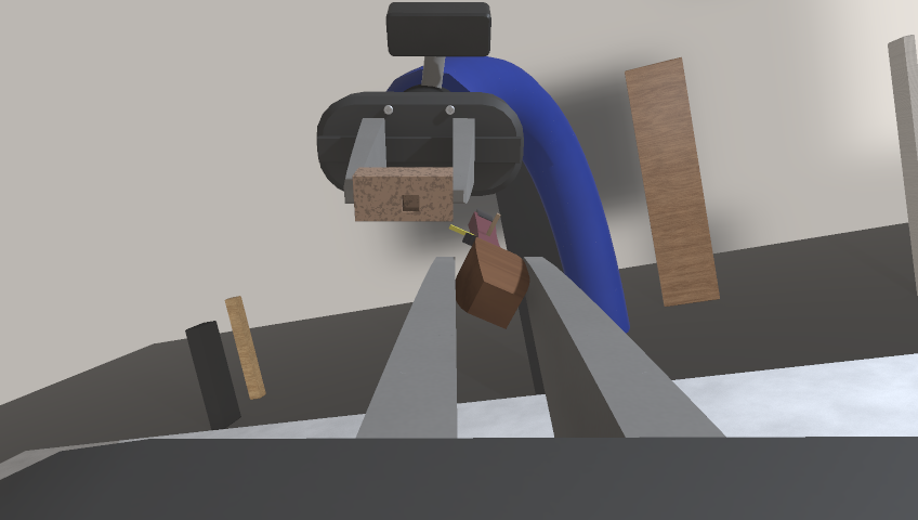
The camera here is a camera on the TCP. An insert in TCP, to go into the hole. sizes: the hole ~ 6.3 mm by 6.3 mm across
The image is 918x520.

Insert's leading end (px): (481, 218)
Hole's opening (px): (410, 203)
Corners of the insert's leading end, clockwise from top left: (477, 208), (491, 214), (484, 228), (470, 222)
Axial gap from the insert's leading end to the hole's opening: 11.6 mm
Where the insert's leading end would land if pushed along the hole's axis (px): (479, 209)

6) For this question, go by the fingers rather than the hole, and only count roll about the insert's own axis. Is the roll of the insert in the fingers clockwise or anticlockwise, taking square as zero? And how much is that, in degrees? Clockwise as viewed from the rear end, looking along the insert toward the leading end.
24.9° clockwise

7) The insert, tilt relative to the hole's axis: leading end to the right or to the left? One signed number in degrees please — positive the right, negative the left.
0.0

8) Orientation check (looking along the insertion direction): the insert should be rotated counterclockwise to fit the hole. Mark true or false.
True

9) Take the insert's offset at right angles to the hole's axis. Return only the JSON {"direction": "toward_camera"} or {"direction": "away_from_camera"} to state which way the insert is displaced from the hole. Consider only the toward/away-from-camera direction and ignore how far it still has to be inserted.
{"direction": "away_from_camera"}

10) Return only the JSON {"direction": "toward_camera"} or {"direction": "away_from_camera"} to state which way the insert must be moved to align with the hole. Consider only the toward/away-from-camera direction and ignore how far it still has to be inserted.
{"direction": "toward_camera"}
